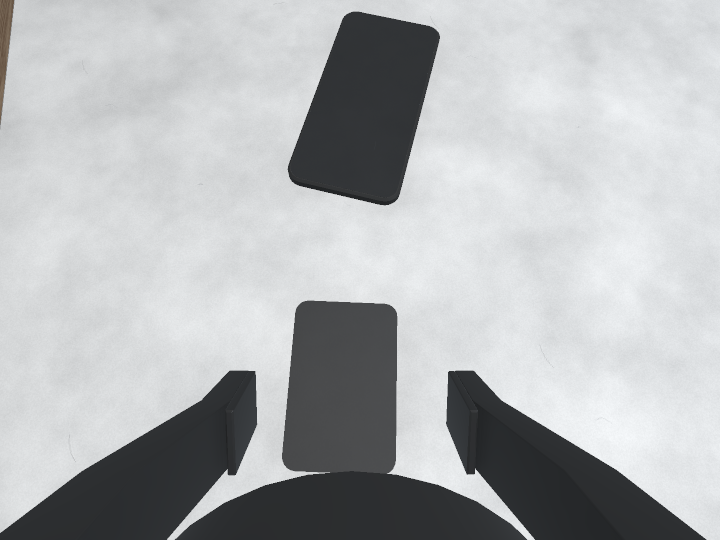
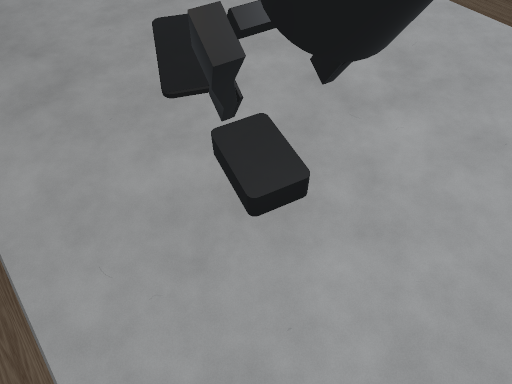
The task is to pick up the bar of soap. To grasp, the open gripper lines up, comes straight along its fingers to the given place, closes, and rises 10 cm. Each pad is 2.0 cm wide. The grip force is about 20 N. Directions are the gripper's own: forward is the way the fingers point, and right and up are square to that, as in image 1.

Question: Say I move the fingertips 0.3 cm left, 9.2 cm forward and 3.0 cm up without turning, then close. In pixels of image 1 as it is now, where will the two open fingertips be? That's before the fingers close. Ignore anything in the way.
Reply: (285, 268) and (408, 269)

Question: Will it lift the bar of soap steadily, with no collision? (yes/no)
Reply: no

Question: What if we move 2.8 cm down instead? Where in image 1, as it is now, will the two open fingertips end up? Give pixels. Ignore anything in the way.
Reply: (259, 472) and (443, 472)

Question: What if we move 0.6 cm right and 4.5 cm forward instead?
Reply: (292, 353) and (440, 353)

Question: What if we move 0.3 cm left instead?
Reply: (248, 397) and (438, 397)

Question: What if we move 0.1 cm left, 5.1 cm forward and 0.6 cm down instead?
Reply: (278, 361) and (421, 361)

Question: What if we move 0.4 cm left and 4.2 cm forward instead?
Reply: (268, 355) and (418, 355)

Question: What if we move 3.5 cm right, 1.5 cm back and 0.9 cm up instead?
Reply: (359, 390) and (570, 390)

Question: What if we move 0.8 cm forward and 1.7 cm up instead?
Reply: (260, 342) and (444, 342)
